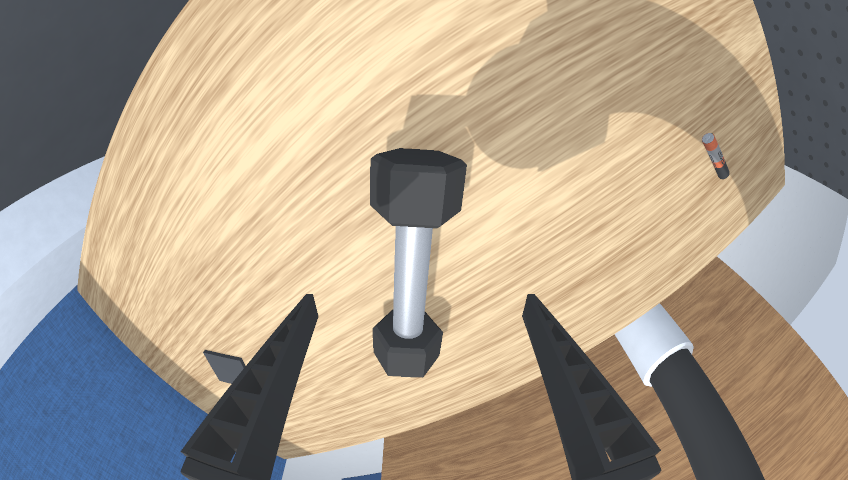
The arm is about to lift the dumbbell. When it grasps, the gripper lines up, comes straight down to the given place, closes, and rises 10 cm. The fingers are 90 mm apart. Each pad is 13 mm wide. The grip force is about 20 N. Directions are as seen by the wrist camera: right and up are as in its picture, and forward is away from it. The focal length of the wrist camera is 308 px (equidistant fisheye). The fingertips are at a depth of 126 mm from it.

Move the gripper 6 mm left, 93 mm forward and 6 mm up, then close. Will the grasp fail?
No.

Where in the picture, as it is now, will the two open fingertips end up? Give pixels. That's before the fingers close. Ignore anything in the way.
(350, 271) and (475, 271)

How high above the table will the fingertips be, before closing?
22 mm

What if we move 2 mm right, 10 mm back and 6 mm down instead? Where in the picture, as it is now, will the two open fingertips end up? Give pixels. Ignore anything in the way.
(313, 326) and (536, 325)
